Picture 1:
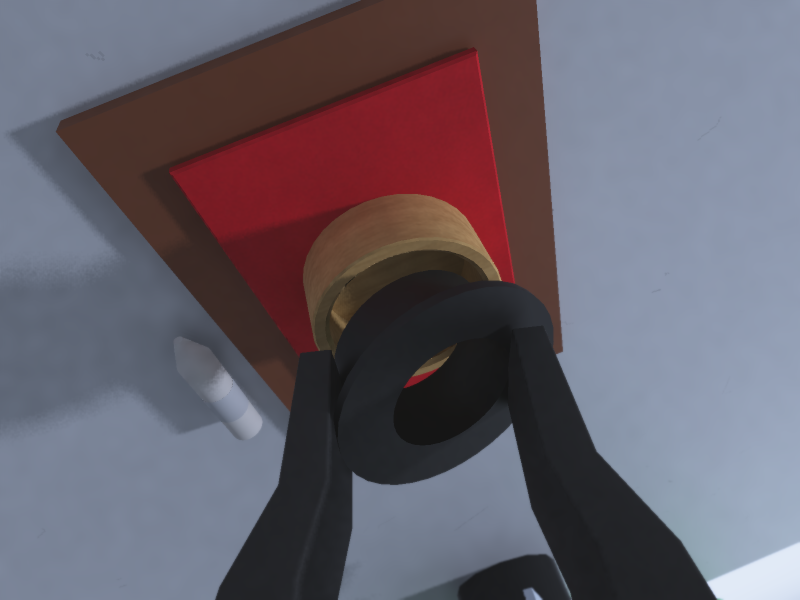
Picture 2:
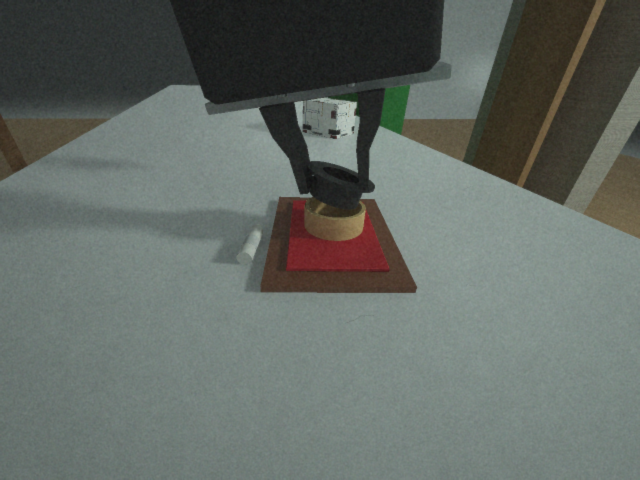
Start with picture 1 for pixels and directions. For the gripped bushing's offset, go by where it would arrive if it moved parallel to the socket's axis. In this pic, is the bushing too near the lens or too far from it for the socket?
Too far

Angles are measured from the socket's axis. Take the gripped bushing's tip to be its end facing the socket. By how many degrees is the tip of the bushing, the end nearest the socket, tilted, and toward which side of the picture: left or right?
15° to the left

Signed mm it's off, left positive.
1.6 mm

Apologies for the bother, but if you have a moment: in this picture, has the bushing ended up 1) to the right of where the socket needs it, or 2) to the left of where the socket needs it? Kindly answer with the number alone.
2

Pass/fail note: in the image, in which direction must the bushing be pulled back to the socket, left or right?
Right

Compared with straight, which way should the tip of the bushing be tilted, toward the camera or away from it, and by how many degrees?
Toward the camera, 3°

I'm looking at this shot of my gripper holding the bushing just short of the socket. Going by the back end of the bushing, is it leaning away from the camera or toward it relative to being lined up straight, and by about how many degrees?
Toward the camera, 3°
